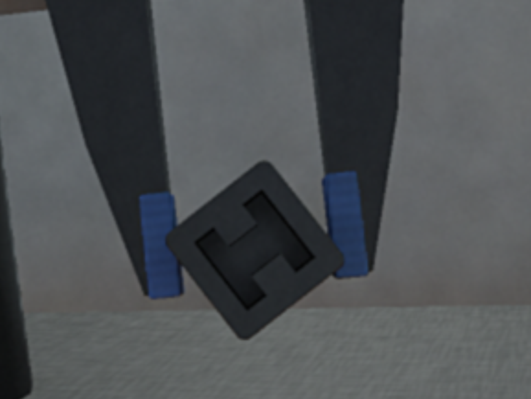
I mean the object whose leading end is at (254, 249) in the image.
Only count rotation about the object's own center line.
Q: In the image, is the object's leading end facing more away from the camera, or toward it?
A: toward
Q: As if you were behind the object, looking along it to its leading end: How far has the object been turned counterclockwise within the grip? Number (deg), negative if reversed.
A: -31.7
